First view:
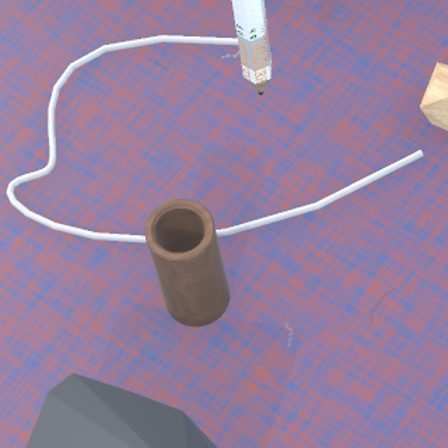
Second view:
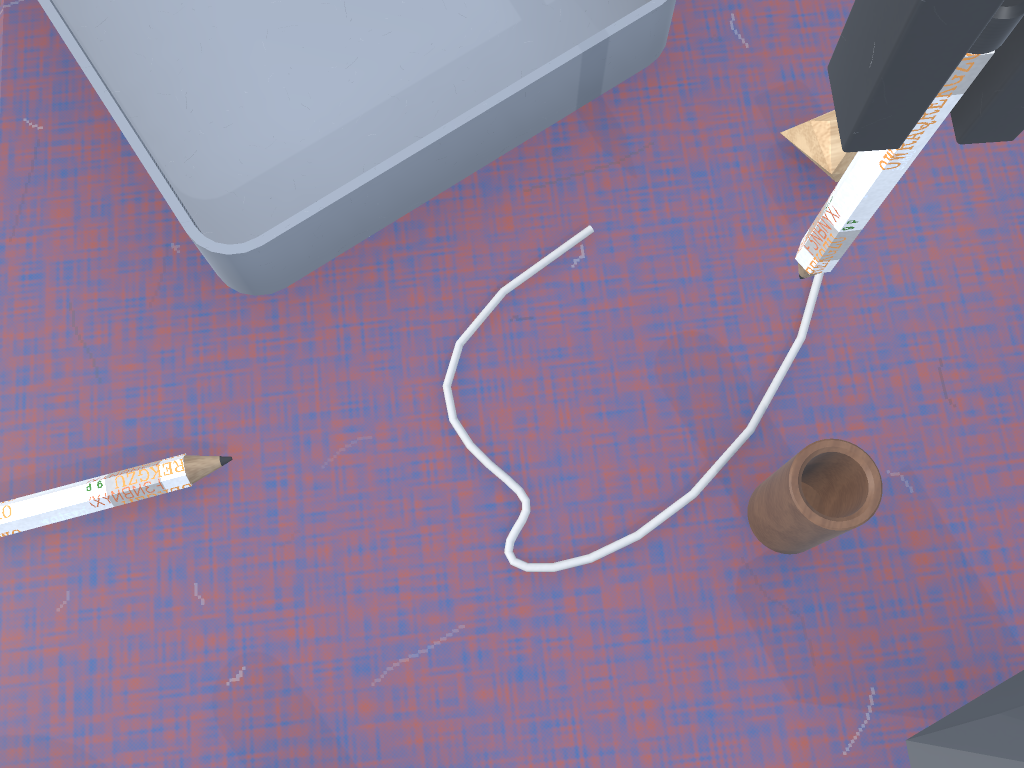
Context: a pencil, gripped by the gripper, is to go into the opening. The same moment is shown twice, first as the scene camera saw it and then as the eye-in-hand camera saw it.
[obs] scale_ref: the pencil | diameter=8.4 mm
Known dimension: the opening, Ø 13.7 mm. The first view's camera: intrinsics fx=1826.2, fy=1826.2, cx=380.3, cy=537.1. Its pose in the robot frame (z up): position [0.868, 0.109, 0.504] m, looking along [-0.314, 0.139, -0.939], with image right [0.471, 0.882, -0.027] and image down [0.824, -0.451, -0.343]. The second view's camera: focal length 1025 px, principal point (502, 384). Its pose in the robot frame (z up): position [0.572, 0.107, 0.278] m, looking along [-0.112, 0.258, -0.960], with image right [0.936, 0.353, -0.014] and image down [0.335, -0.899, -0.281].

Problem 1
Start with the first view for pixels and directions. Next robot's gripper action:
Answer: Move the pencil 29 mm left and 30 mm to the near side. Then slide it straight in.
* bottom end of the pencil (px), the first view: (261, 94)
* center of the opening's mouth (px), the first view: (179, 228)
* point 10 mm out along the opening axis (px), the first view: (174, 209)
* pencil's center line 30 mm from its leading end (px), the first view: (251, 26)
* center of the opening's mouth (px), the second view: (836, 483)
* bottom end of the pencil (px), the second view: (801, 277)
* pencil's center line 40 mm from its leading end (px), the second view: (865, 184)
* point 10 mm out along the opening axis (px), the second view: (851, 474)
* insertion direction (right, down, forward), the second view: [0.01, 0.28, 0.96]
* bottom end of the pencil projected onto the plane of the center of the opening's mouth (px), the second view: (788, 295)
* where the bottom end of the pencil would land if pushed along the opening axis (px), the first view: (264, 115)
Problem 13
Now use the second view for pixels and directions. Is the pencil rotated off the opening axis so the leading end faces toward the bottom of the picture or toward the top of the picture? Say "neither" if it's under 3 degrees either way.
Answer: neither
